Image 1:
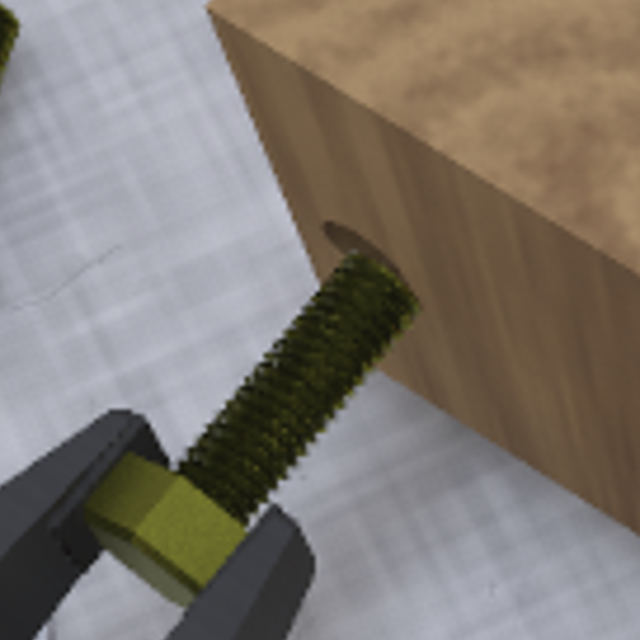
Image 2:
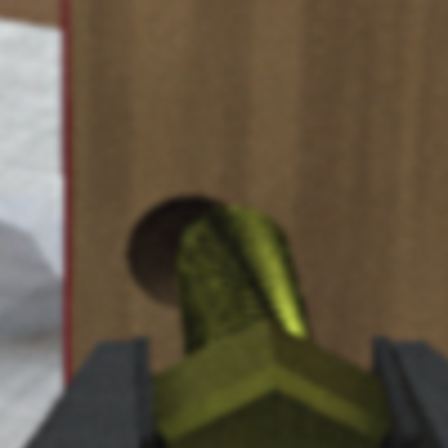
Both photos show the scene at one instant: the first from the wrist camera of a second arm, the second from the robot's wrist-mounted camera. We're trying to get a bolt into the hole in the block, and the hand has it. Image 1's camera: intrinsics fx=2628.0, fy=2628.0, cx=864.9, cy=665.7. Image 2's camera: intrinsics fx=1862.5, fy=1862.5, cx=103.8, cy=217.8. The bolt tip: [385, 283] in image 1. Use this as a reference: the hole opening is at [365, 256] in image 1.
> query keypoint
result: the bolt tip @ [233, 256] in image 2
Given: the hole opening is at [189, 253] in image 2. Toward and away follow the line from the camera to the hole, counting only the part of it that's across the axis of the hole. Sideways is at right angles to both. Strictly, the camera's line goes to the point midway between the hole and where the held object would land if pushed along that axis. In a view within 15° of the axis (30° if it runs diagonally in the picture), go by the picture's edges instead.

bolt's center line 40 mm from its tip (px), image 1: [183, 529]
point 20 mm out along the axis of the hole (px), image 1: [268, 379]
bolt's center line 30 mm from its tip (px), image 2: [255, 394]
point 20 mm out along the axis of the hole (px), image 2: [200, 344]
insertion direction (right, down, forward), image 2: [-0.01, -0.40, 0.92]
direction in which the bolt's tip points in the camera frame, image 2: [0.00, -0.38, 0.93]
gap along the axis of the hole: 2 mm
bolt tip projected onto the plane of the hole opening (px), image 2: [232, 250]
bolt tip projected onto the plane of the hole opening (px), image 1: [393, 273]
